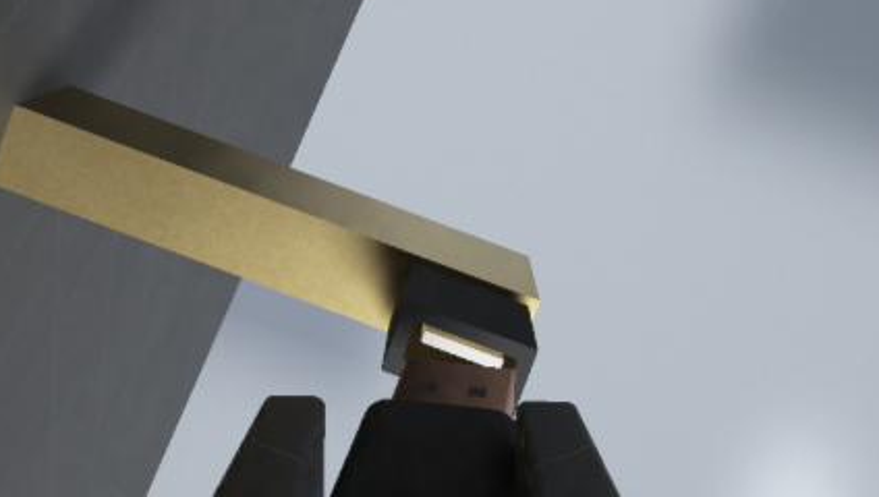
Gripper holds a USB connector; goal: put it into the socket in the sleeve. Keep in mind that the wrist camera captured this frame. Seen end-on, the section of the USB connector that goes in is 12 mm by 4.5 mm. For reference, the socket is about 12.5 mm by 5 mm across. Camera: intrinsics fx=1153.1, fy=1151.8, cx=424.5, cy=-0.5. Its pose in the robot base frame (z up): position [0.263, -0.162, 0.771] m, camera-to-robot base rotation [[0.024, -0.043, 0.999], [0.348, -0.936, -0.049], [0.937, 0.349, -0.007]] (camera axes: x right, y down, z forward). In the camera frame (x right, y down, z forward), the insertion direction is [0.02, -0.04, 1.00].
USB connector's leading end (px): (460, 381)
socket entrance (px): (459, 360)
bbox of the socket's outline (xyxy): [401, 321, 518, 399]
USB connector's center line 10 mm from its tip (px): (445, 432)
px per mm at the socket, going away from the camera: 8.6
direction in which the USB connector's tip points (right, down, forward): [0.18, -0.19, 0.96]
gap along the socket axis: 6.3 mm
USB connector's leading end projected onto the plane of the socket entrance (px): (459, 360)
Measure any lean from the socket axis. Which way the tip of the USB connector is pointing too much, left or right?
It points too much to the right.
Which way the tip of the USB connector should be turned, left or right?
It should be turned to the left.
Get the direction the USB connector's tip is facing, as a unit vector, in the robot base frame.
[0.98, 0.20, 0.09]
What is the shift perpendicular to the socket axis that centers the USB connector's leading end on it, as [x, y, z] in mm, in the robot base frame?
[0.0, 0.0, 0.0]
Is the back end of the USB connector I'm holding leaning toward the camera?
No.
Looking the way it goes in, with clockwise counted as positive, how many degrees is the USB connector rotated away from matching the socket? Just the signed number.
-19
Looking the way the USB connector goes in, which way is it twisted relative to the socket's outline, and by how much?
Counterclockwise, 19°
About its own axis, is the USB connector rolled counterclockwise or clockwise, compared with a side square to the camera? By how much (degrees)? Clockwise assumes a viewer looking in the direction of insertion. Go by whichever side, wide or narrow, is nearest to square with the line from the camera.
14° counterclockwise
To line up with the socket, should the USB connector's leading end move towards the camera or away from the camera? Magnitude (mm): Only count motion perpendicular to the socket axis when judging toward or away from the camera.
0.0 mm
